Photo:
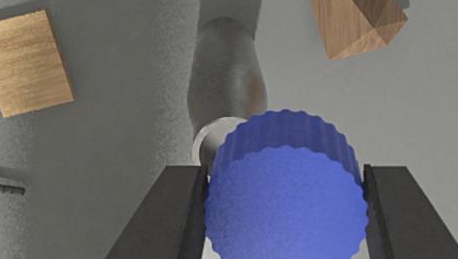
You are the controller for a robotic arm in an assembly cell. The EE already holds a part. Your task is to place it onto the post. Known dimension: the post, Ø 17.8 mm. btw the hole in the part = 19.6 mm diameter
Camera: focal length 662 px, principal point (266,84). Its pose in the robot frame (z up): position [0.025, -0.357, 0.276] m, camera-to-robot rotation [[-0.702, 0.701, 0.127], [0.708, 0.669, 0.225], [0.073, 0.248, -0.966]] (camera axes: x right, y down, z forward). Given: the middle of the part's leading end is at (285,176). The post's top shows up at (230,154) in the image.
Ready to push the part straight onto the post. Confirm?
No. Tilt the part's rear end 6.5 degrees right and 5.9 degrees towards the camera, pivoting on its leading end. Shift the part 10 mm left and 10 mm away from the camera. Then slide it straight on.
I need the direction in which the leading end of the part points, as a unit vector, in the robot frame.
[-0.15, -0.01, -0.99]
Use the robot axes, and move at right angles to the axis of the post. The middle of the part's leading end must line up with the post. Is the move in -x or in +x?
+x
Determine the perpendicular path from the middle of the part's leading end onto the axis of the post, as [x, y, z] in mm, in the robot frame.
[13.8, 1.7, 0.0]
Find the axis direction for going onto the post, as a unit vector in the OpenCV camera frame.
[-0.07, -0.25, 0.97]
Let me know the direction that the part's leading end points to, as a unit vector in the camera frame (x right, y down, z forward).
[0.03, -0.36, 0.93]
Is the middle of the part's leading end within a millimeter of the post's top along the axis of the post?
no
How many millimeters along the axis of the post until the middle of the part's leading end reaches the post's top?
41 mm
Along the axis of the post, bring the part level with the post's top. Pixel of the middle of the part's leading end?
(267,107)
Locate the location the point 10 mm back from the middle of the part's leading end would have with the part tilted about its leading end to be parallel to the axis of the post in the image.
(291,201)
